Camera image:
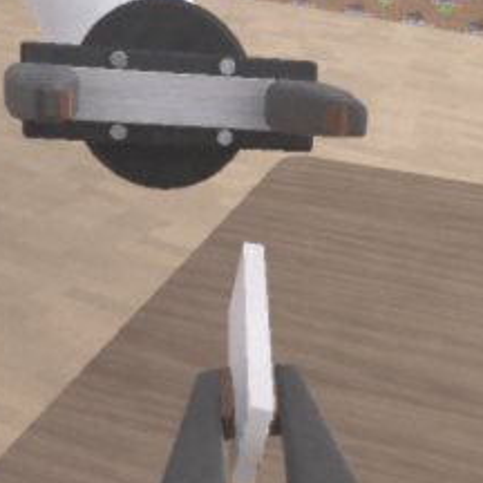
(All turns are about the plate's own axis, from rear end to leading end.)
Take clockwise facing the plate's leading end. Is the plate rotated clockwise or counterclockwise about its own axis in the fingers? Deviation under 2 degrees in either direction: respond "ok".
Counterclockwise
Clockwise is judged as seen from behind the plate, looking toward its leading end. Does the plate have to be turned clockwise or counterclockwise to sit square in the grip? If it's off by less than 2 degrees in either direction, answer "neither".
Counterclockwise
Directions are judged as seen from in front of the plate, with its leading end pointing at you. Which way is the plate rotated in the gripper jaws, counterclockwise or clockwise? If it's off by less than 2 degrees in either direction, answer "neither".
Counterclockwise
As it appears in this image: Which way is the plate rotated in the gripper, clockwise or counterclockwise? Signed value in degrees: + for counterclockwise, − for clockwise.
-15
